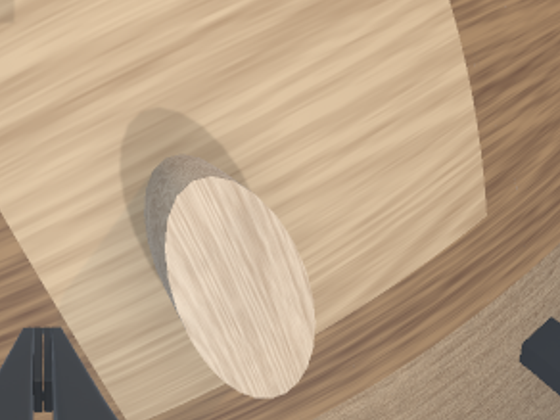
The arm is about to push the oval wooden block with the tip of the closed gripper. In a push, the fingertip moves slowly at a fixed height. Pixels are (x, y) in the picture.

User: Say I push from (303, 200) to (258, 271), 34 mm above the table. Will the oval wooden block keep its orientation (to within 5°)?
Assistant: Yes
